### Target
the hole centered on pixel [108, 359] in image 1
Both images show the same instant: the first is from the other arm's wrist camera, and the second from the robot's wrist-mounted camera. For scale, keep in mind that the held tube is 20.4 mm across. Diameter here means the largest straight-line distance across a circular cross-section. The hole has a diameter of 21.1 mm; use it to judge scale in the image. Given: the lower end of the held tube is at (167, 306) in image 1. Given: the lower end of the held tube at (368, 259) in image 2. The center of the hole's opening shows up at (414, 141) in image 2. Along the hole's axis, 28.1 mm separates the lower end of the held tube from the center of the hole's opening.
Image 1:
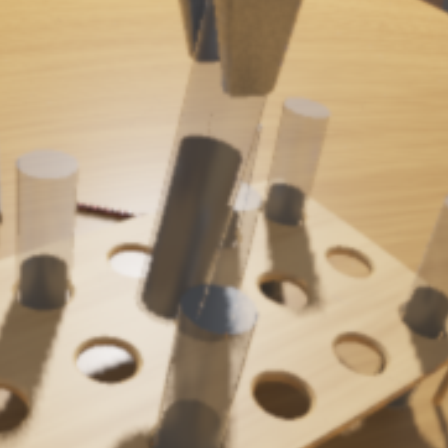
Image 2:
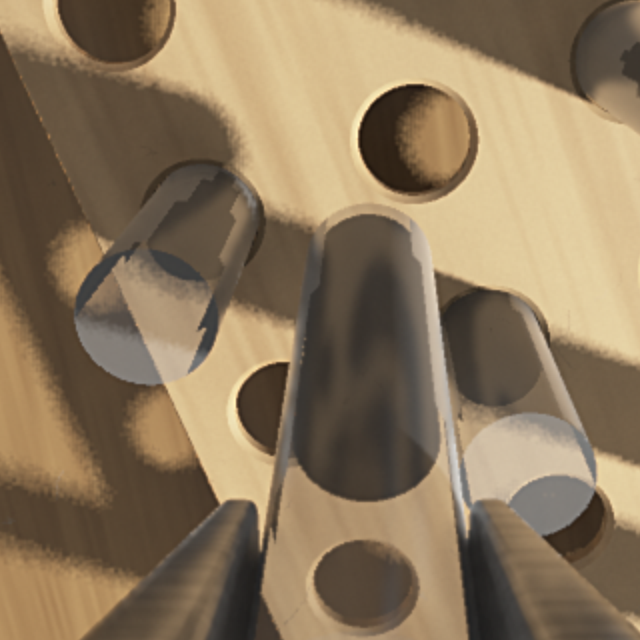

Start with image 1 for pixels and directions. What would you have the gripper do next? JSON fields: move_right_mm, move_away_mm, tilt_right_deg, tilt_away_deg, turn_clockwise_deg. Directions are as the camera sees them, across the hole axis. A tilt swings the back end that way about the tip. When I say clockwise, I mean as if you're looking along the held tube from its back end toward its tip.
{"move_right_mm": -16.1, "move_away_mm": 2.9, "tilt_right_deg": -5, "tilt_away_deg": -2, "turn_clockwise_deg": 0}
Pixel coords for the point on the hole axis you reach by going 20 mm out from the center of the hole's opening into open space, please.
(113, 313)
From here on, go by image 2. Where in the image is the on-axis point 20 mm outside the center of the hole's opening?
(419, 164)
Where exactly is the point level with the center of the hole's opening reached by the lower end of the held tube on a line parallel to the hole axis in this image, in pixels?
(368, 215)
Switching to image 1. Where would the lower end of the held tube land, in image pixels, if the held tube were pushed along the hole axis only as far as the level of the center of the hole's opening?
(155, 372)
